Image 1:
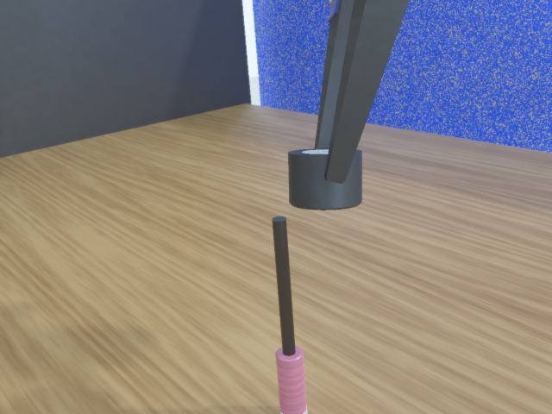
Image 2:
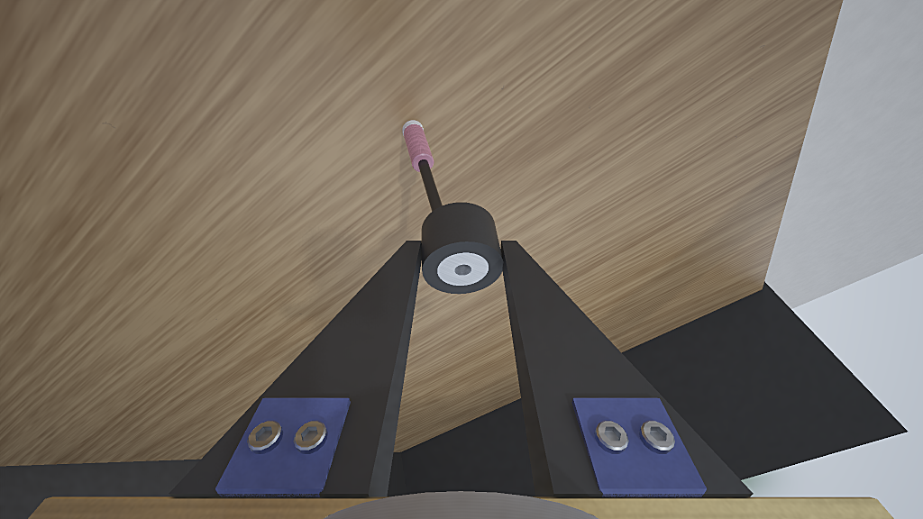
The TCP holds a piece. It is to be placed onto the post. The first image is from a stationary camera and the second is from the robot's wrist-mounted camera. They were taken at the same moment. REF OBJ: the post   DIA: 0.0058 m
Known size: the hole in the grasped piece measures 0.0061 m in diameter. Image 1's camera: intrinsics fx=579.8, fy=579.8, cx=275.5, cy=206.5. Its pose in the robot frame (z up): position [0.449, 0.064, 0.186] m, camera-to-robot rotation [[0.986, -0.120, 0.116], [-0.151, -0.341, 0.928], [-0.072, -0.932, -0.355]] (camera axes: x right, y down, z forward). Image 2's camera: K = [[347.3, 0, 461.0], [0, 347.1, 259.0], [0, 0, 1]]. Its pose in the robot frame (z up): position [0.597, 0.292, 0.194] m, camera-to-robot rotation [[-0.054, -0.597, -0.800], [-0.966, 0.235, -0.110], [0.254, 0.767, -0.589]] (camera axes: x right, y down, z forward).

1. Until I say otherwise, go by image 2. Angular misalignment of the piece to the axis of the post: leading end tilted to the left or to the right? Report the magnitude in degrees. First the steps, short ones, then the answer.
Leading end at (458,229)
20 mm back along its center line: (462,268)
If it were straight, that would be at (472,269)
The difference has a component of 8.6 px to the left
At about 2.8 px/mm, that's 8.6 / 2.8 = 3.1 mm
Its rear end leans asin(3.1 / 20) = 9° that way, so its leading end points to the right
=> Right, 9°
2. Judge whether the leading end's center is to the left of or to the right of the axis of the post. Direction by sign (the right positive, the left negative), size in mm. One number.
5.9
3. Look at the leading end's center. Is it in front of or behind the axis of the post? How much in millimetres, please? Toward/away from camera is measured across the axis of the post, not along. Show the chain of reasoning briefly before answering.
Image 2: leading end at (458,229), post at (450,250)
Image 1: leading end at (325,203), post at (279,218)
Let g be the gap along the axis, d the offset away from image 2's camera, and s the offset to the right in image 2
s ≈ 5.9 mm
In image 2 it looks -6.8 mm out along the axis: 0.79 g + 0.62 d - 0.01 s = -6.8
In image 1 it looks 18.9 mm across the axis (right is positive): -0.97 d + 0.26 s = 18.9
Solving: g = 5.5 mm, d = -17.9 mm
=> In front, 17.9 mm
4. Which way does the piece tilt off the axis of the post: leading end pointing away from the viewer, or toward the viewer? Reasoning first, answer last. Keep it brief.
If it were straight, the piece would be seen about 49° from end-on
It's seen about 44° from end-on
Its rear end leans 49 - 44 = 5° toward the viewer, so its leading end points away from the viewer
=> Away
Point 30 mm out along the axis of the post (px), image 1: (273,146)
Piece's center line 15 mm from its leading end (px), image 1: (325,165)
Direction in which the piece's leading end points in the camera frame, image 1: [0.03, 0.98, 0.19]
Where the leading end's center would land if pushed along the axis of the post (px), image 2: (454,219)
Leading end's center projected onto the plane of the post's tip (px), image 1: (326,216)
